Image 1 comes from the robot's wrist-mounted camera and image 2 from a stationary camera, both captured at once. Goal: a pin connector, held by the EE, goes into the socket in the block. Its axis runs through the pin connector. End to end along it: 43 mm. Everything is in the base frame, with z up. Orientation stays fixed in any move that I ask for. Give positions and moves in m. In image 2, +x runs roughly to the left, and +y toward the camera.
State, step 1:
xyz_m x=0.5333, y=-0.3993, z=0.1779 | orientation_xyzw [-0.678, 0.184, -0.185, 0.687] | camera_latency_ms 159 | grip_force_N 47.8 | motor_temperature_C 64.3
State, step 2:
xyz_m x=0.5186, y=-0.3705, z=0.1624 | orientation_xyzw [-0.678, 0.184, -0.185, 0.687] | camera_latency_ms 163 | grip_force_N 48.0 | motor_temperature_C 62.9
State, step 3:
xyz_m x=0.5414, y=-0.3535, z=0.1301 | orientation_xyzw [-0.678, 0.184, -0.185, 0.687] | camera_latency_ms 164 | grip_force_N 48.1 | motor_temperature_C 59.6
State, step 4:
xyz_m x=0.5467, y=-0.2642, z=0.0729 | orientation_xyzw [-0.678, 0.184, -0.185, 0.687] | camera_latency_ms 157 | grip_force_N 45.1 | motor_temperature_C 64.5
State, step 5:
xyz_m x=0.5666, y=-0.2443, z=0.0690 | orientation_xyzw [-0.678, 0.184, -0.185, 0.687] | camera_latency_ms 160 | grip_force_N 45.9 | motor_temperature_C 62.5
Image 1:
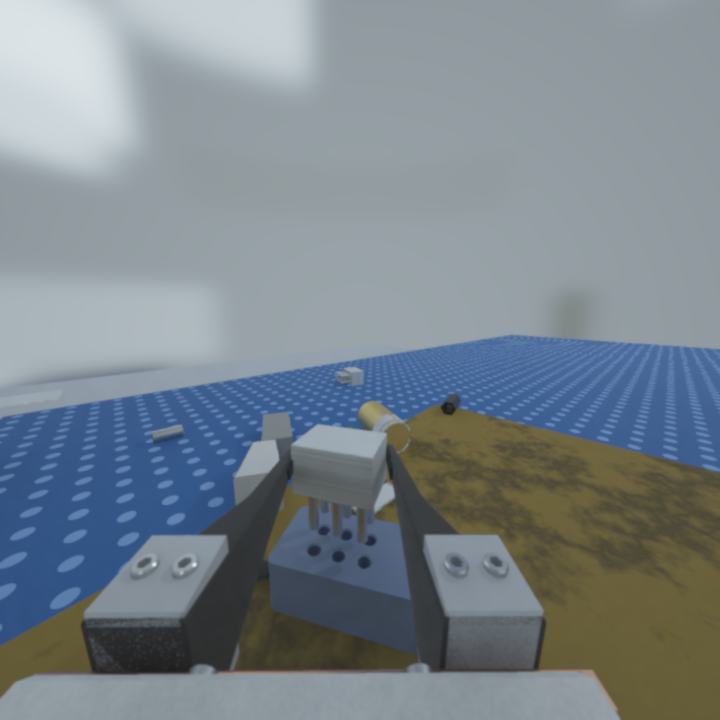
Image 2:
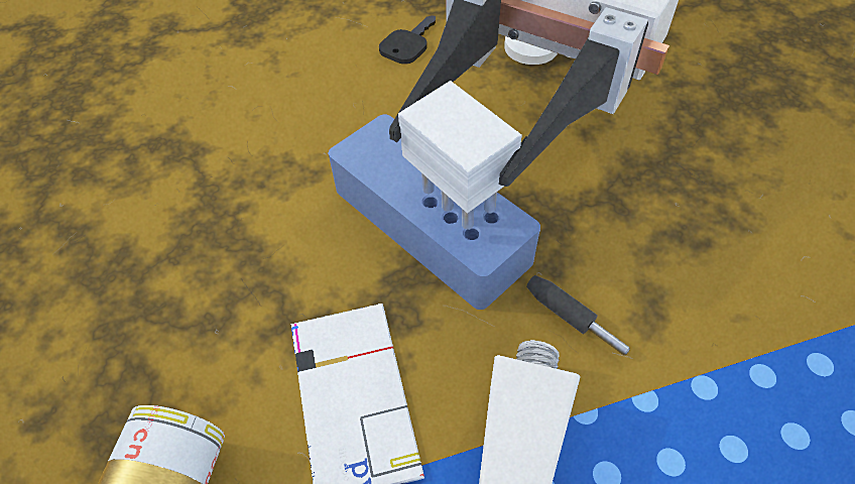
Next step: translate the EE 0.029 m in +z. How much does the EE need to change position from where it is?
x=0.0000, y=0.0000, z=0.0290
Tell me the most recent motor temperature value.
62.5 C
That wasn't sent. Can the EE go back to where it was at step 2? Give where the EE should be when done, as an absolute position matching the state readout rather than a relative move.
x=0.5186, y=-0.3705, z=0.1624
